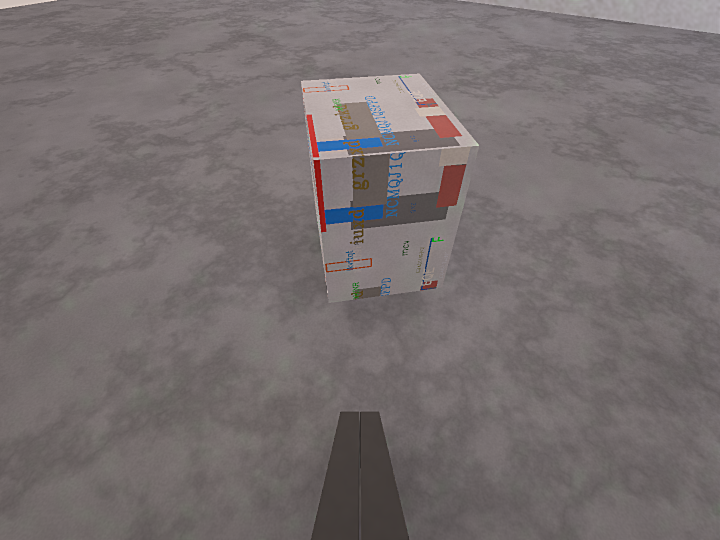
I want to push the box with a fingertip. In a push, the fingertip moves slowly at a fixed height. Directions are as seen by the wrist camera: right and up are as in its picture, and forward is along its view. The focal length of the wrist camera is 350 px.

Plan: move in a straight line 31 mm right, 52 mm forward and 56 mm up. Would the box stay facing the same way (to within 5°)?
No.

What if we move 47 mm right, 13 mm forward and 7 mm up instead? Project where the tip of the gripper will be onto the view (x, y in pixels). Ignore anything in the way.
(491, 396)

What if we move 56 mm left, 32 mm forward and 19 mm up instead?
(223, 349)

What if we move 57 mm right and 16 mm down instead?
(537, 480)
